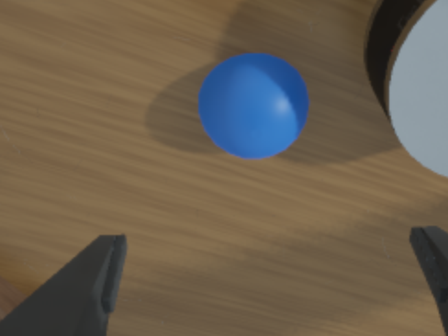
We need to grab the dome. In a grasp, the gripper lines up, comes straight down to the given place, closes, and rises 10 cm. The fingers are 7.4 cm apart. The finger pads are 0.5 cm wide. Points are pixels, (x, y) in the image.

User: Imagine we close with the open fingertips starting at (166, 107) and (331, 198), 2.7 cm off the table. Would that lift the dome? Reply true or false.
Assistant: false
